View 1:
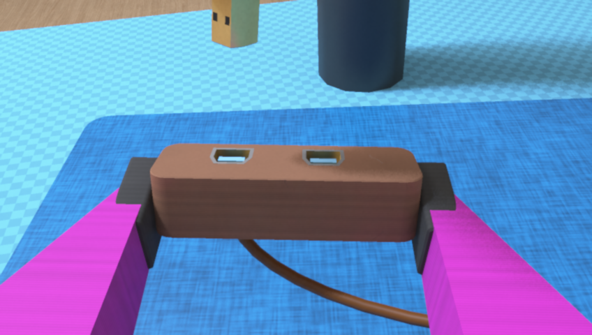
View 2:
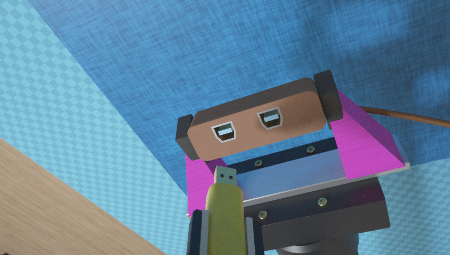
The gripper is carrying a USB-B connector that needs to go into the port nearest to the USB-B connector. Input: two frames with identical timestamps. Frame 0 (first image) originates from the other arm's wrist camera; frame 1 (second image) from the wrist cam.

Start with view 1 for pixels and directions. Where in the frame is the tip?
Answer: x=232, y=41
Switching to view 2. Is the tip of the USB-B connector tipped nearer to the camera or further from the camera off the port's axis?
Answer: nearer
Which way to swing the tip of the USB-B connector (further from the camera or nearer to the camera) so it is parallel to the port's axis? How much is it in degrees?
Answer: further, 3 degrees
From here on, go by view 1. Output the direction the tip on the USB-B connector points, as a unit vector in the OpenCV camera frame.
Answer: [-0.08, 0.85, 0.52]
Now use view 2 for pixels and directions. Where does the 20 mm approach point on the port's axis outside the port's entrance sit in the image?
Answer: x=219, y=156
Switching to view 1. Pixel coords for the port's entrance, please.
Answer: x=231, y=155
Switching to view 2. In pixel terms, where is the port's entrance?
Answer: x=225, y=132
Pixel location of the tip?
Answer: x=224, y=173
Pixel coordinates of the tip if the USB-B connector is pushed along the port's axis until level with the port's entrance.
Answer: x=231, y=137
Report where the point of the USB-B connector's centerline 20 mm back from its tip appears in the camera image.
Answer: x=224, y=211
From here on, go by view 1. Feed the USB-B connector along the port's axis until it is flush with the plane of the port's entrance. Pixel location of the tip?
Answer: x=237, y=161
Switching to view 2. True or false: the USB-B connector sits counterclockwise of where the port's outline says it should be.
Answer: False.
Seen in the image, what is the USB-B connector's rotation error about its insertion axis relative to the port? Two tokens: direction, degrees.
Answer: clockwise 37
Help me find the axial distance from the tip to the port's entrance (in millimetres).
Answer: 28.6 mm
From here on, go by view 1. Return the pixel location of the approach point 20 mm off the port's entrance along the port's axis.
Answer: x=227, y=76
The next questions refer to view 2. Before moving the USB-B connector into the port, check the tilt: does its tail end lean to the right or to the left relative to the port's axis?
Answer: right
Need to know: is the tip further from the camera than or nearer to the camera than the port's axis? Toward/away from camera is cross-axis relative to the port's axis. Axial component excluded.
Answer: further
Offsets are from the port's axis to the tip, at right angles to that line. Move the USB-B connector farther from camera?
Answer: No
